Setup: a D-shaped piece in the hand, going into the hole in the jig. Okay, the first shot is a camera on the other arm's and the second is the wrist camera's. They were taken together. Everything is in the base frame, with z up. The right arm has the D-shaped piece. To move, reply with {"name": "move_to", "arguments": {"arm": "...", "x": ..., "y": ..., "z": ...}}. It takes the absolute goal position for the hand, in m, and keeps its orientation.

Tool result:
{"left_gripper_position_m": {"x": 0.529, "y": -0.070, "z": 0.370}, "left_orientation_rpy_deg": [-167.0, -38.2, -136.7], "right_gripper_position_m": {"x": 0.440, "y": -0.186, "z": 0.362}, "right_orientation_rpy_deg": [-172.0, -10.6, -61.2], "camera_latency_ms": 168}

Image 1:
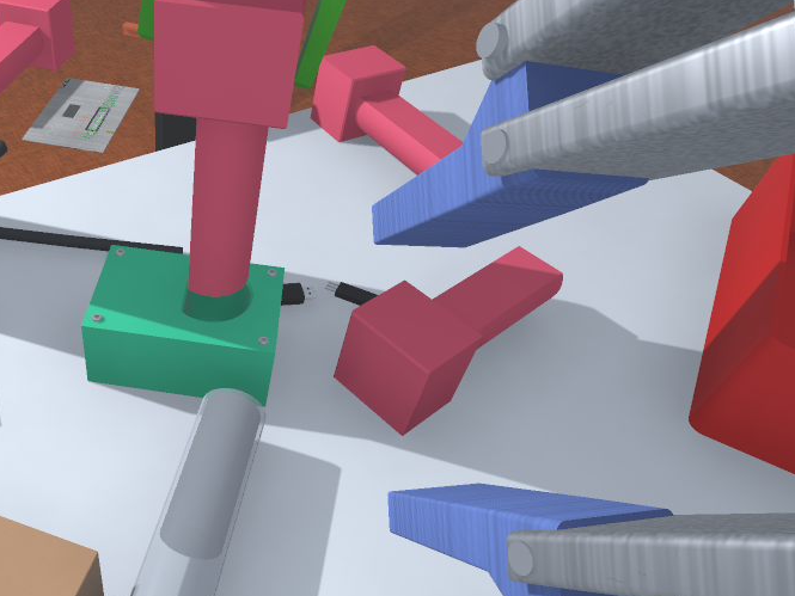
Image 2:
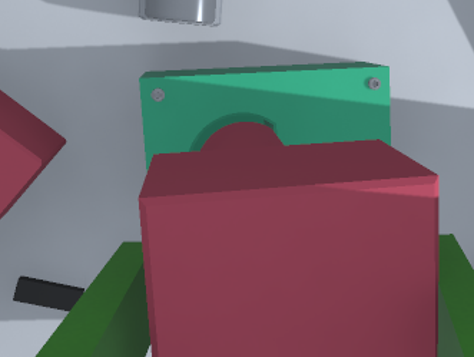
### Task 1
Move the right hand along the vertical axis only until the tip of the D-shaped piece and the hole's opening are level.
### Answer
{"name": "move_to", "arguments": {"arm": "right", "x": 0.440, "y": -0.186, "z": 0.348}}
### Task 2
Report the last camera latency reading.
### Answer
168 ms
